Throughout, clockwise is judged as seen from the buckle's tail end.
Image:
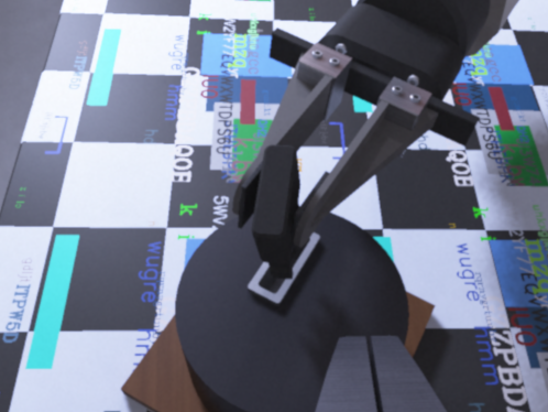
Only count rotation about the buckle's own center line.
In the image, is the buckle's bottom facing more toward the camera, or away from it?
away
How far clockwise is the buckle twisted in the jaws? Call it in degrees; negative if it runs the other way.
-22
